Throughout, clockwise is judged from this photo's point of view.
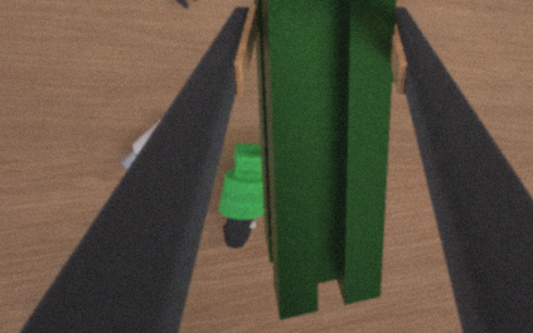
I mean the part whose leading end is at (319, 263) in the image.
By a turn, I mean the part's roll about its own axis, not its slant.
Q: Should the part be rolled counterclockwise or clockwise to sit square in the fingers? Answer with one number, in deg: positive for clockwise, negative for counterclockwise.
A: 13
